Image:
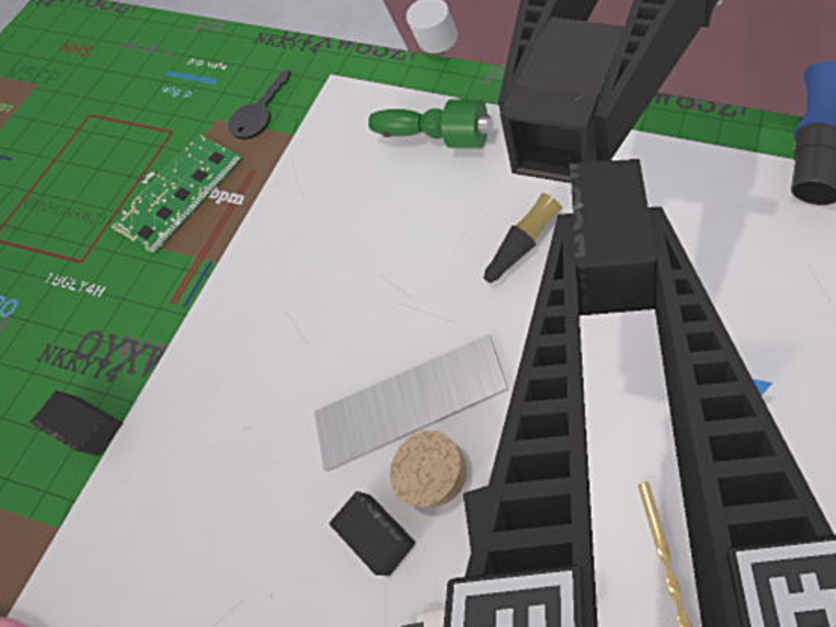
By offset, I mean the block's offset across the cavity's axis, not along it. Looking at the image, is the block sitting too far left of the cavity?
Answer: No
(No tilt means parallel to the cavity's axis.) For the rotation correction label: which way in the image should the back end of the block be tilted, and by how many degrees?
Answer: Left, 16°
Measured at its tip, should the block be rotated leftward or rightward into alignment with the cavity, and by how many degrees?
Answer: Rightward, 16°
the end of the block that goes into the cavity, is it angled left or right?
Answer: left
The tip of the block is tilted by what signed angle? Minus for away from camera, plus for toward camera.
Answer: -13°
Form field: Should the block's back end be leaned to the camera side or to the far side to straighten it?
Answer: The back end should be leaned 13° to the far side.
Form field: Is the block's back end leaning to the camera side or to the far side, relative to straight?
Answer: The back end leans 13° to the camera side.
